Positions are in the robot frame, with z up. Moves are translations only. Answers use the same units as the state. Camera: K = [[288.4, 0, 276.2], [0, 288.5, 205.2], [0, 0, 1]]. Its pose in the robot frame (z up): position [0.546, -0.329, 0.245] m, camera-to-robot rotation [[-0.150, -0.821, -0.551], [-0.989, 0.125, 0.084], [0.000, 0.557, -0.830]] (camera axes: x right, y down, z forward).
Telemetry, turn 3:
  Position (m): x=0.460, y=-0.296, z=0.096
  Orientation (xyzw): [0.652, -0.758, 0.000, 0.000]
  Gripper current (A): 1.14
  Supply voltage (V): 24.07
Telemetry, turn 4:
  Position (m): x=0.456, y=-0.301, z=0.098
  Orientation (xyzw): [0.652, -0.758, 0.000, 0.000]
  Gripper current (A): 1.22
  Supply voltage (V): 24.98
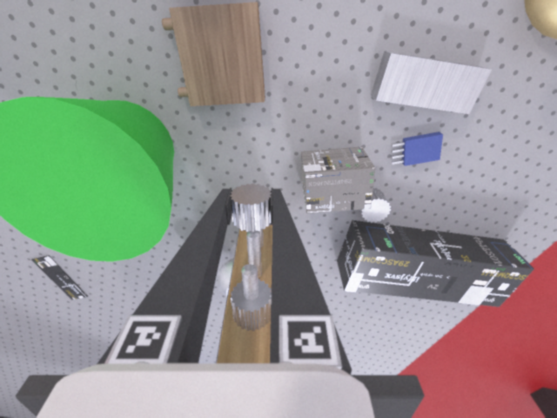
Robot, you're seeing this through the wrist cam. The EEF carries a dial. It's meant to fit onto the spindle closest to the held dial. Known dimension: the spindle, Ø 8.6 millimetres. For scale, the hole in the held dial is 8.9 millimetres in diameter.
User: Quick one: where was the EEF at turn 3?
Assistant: x=0.460, y=-0.296, z=0.096

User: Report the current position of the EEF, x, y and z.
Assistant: x=0.456, y=-0.301, z=0.098
